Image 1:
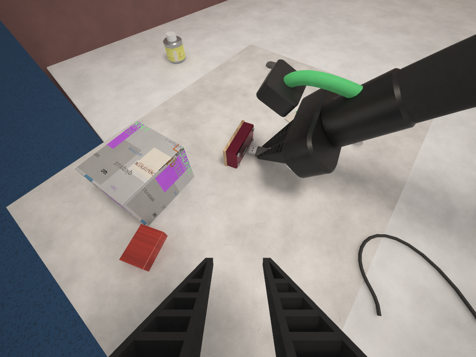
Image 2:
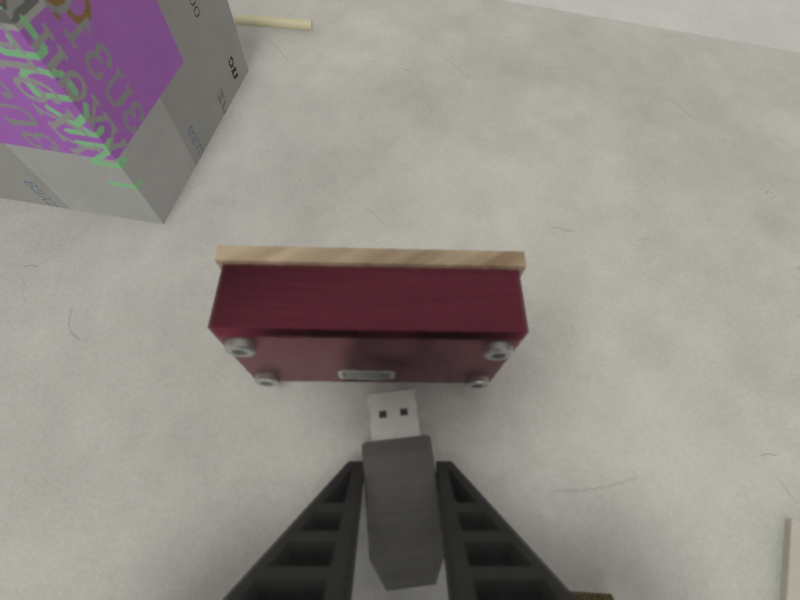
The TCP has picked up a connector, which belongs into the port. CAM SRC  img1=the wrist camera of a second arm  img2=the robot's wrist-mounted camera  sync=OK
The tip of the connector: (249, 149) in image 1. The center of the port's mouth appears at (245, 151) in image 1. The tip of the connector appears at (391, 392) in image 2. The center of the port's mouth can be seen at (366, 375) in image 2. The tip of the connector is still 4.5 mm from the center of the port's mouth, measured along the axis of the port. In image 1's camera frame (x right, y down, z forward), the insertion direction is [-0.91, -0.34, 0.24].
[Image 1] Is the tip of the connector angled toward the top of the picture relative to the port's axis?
no
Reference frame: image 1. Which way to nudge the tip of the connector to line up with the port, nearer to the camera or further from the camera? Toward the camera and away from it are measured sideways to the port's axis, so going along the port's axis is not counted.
nearer
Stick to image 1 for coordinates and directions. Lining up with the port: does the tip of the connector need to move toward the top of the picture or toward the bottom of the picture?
down
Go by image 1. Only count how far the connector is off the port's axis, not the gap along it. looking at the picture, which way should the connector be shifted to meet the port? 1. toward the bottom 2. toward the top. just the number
1
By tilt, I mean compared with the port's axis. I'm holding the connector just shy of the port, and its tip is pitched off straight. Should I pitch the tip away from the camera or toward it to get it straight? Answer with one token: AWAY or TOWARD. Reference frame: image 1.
AWAY
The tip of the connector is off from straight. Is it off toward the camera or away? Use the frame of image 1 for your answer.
toward
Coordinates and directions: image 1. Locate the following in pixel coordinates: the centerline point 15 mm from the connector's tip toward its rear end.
(258, 151)
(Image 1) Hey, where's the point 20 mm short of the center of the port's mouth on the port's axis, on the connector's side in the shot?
(256, 155)
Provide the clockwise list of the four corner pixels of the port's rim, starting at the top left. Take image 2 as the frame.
(341, 371), (391, 372), (390, 378), (343, 377)
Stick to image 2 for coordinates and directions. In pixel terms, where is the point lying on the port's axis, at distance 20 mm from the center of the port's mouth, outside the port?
(363, 455)
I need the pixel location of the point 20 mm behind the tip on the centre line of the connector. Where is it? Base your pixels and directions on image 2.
(399, 475)
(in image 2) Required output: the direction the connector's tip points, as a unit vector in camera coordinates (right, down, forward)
[-0.11, -0.88, 0.45]
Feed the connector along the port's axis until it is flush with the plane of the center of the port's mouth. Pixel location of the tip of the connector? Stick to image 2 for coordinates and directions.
(391, 376)
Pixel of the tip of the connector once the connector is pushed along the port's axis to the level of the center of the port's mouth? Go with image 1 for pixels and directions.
(246, 148)
